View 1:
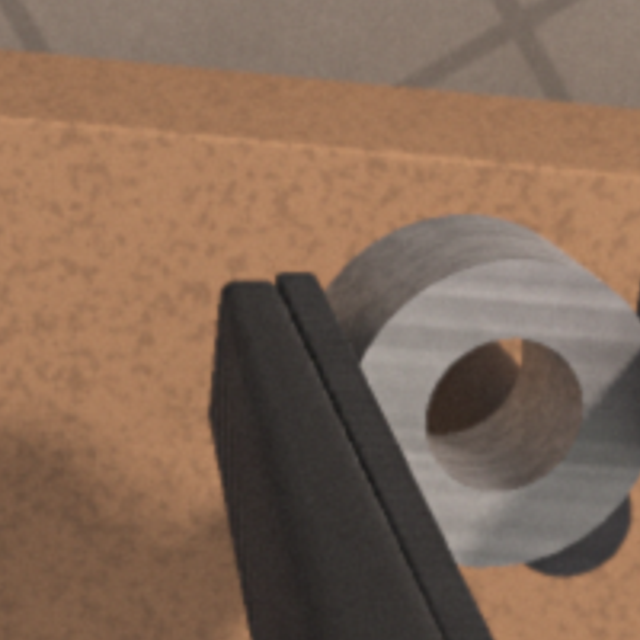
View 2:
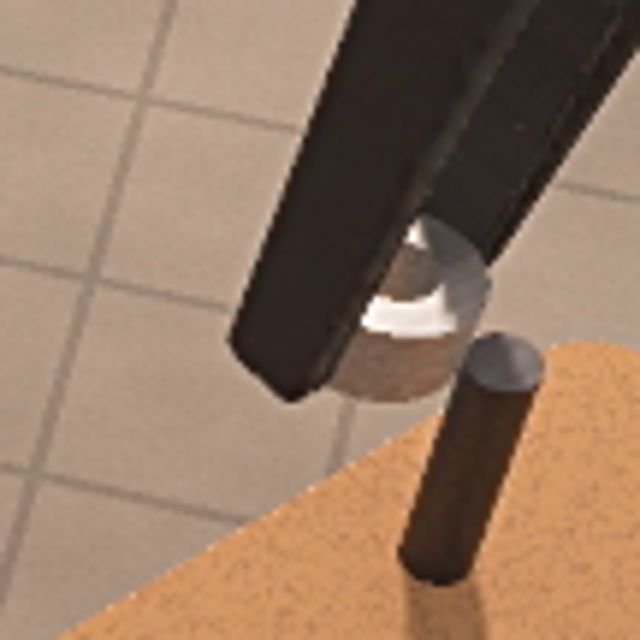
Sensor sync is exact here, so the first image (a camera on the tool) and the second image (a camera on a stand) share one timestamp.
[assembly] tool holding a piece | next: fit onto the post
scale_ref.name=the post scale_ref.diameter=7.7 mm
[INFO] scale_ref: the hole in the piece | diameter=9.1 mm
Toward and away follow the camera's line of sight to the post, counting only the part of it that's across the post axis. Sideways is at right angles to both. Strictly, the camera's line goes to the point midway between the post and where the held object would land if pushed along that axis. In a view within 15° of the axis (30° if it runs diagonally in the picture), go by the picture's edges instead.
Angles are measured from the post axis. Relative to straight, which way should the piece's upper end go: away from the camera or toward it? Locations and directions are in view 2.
Its upper end should go toward the camera.
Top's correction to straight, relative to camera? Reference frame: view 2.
4° toward the camera.
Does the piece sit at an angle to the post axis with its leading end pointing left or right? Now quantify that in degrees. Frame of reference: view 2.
Left, 3 degrees
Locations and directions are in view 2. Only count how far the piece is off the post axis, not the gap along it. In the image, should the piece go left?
No
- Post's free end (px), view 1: [568, 517]
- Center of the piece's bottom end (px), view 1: [447, 362]
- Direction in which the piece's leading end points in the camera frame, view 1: [-0.11, -0.27, 0.96]
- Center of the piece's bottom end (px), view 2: [367, 338]
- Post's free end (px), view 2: [504, 361]
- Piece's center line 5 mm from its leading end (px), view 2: [381, 300]
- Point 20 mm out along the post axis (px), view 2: [556, 213]
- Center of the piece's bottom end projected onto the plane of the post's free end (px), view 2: [365, 344]
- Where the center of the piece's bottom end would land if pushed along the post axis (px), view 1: [442, 356]
